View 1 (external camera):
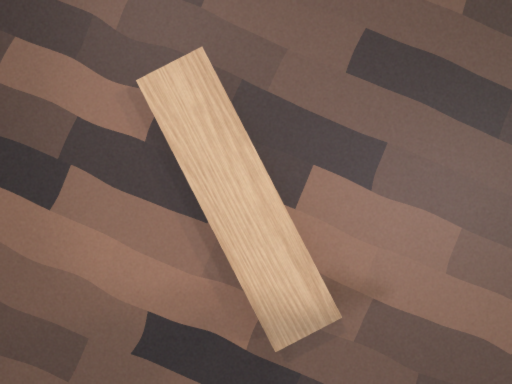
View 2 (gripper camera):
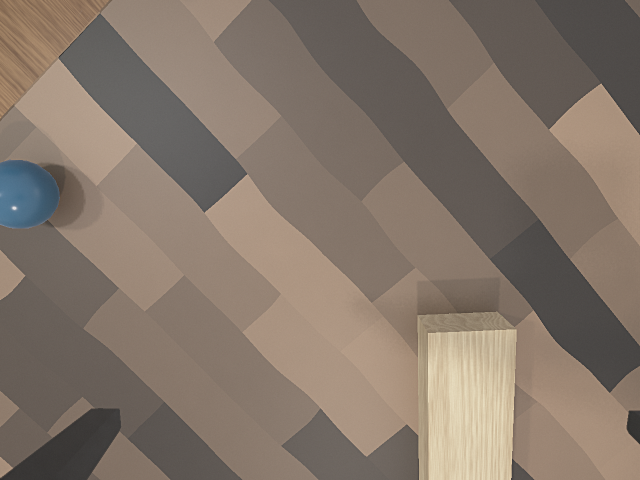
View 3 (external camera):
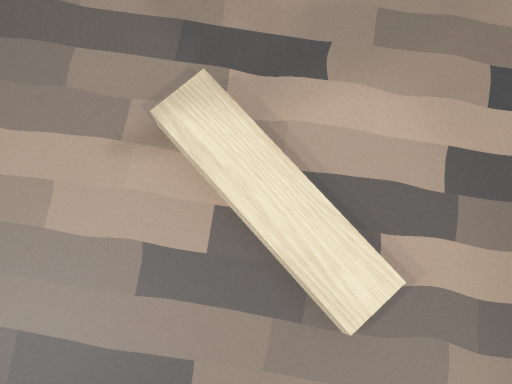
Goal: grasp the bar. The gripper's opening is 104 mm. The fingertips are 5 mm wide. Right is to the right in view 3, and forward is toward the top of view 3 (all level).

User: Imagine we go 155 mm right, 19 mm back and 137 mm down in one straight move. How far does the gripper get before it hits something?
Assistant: About 182 mm
